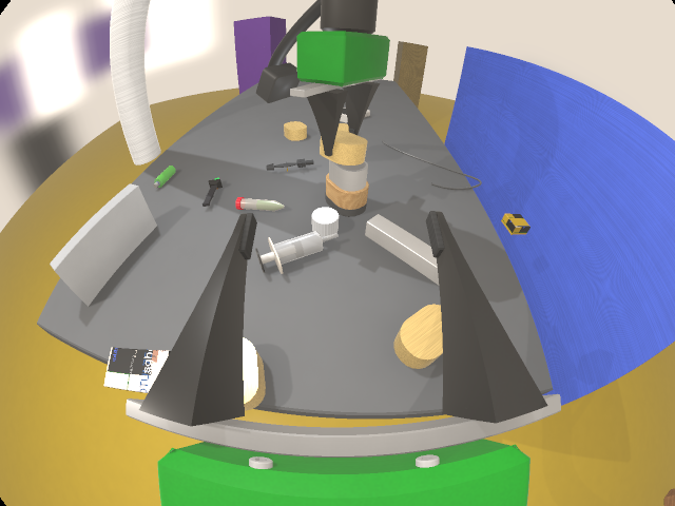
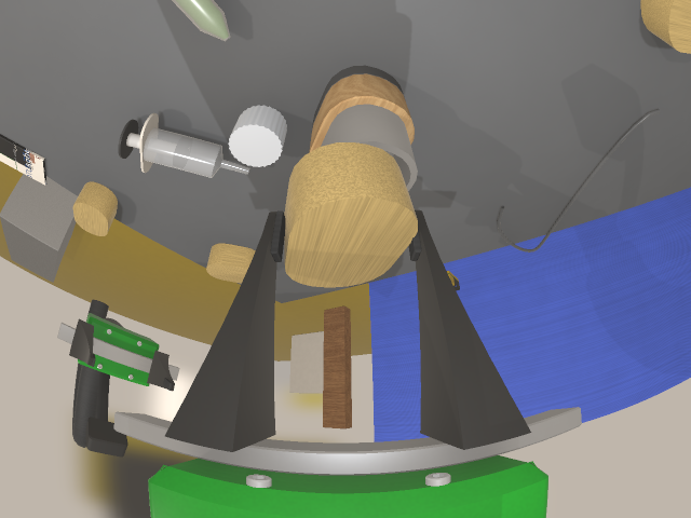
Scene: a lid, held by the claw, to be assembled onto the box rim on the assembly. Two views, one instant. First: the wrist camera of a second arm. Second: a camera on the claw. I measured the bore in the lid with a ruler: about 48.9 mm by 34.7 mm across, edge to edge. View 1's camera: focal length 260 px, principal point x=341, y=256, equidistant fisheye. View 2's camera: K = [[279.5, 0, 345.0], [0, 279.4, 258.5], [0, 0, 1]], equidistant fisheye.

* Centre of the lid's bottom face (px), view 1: x=341, y=156
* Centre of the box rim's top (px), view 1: x=348, y=161
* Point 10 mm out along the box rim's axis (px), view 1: x=349, y=153
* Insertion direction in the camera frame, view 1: [-0.05, 0.66, 0.75]
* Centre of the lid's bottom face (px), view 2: x=339, y=200
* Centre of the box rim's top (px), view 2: x=362, y=190
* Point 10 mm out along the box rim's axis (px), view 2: x=363, y=210
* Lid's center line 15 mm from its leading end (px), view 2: x=344, y=235
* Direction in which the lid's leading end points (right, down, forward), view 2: [-0.12, -0.87, 0.48]
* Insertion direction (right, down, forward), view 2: [-0.01, -0.88, 0.48]
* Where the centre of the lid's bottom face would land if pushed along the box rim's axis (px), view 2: x=339, y=183
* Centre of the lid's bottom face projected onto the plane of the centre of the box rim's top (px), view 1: x=341, y=163

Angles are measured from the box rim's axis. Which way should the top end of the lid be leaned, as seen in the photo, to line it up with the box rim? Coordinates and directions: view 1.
Left

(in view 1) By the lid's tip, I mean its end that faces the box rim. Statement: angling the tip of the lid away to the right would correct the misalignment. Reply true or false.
true

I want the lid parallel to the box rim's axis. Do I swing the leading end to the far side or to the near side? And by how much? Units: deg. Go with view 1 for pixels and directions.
6 degrees to the far side

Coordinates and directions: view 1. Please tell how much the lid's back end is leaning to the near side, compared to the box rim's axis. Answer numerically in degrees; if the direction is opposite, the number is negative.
-6

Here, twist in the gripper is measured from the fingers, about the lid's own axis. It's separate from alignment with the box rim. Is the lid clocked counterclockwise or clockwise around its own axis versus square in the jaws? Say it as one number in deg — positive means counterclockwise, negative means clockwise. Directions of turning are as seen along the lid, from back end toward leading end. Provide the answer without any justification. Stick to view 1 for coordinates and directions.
-15

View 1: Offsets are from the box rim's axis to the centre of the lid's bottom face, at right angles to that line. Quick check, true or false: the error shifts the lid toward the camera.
True

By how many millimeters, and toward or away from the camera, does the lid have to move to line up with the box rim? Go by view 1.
5.4 mm away from the camera.

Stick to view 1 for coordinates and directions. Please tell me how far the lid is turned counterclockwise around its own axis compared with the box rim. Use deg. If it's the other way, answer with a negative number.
8
